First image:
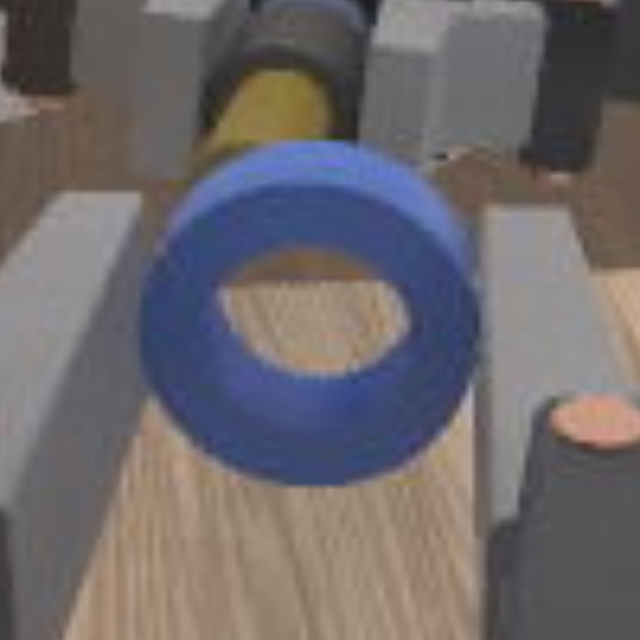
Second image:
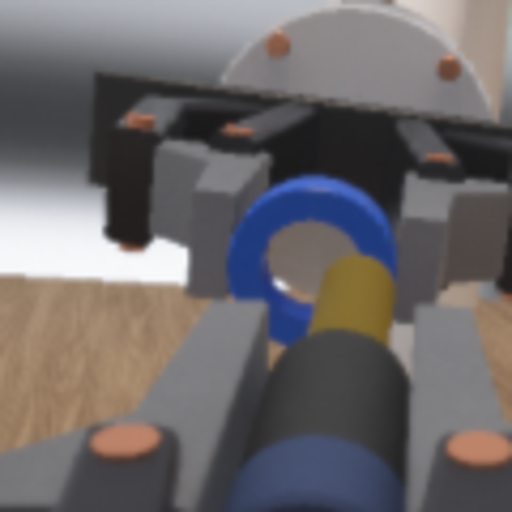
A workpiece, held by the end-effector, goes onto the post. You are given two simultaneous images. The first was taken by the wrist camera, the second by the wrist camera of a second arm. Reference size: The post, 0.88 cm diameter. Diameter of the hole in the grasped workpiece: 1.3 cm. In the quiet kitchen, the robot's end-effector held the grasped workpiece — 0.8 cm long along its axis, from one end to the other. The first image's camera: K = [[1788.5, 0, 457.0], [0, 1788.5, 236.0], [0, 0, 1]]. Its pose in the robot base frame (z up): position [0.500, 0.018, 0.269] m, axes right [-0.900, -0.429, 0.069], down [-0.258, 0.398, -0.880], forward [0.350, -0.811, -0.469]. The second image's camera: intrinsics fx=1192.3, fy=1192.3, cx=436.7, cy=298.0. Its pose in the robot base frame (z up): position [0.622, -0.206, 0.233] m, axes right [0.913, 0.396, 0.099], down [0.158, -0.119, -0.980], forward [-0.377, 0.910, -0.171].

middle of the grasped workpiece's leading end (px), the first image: (317, 290)
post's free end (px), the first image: (243, 200)
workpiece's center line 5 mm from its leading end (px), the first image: (311, 322)
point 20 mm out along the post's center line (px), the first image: (206, 285)
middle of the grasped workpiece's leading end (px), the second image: (311, 270)
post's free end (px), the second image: (357, 289)
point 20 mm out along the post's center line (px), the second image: (366, 235)
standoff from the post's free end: 11.6 mm
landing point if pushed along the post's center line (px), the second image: (301, 304)
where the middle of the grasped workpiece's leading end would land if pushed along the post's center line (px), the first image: (329, 241)
